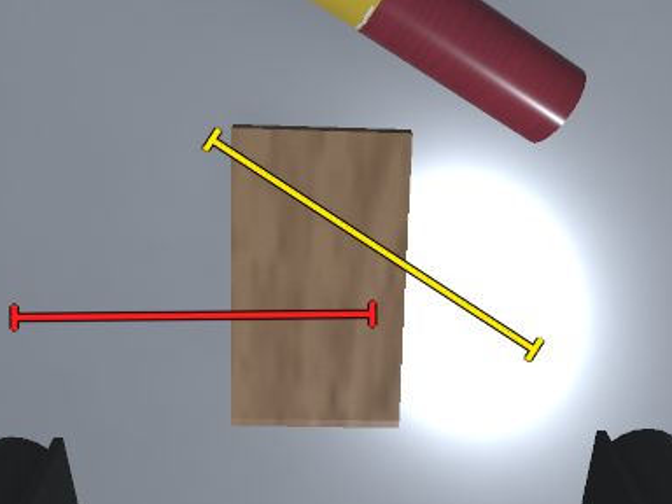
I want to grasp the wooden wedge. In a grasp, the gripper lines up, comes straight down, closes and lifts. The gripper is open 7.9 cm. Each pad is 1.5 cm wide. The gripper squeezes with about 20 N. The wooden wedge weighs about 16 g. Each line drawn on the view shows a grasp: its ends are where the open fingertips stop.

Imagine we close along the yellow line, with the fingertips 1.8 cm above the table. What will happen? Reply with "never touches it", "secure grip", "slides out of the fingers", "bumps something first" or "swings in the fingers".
never touches it
